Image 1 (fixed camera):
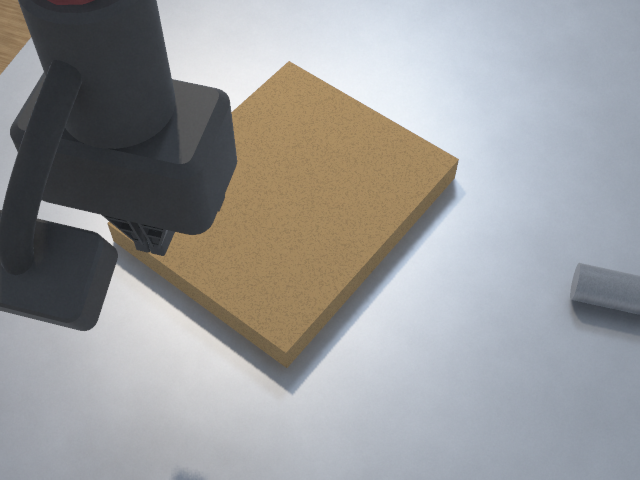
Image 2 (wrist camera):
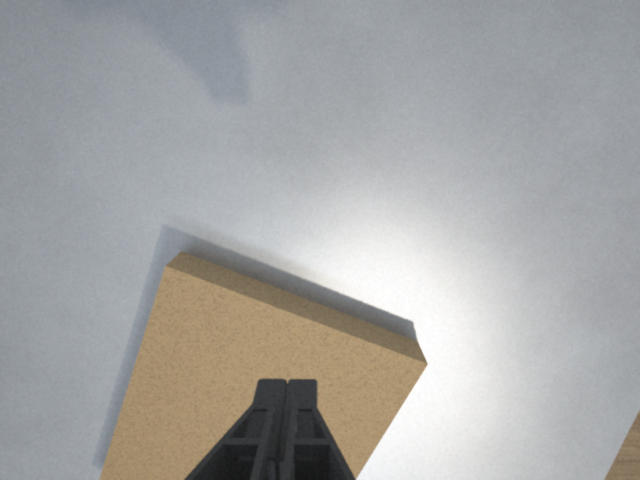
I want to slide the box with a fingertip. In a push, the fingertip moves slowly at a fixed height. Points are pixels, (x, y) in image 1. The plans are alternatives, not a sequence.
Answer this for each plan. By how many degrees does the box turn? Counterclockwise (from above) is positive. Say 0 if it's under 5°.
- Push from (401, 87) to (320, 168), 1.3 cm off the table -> 0
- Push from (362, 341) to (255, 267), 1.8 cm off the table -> -22
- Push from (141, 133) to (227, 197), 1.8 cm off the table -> 16
